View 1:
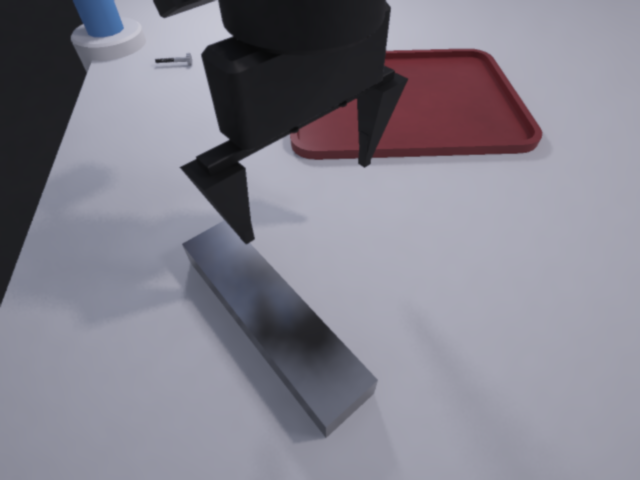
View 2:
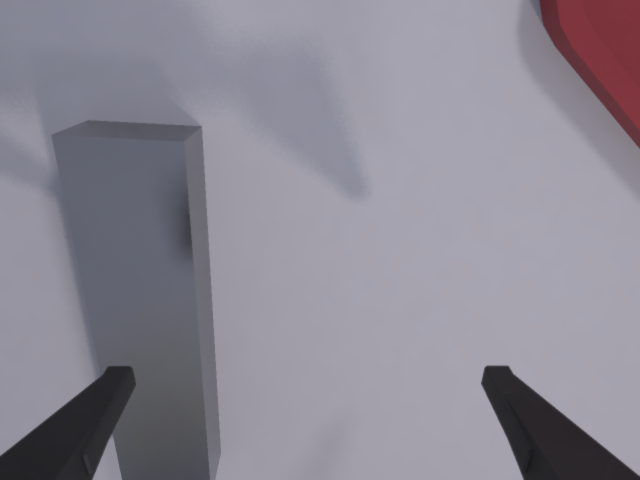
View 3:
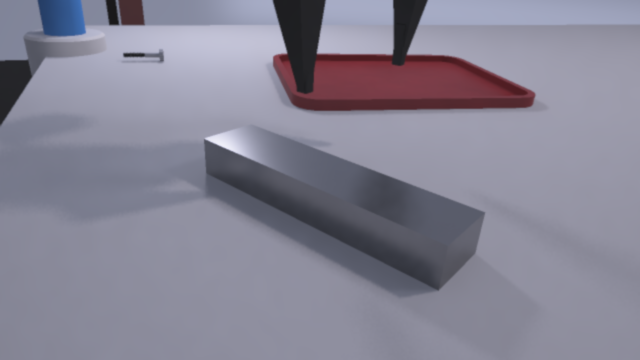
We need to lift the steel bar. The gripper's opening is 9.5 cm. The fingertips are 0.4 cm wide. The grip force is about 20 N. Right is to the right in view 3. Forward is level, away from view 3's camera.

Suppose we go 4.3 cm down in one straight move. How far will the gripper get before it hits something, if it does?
About 3.7 cm
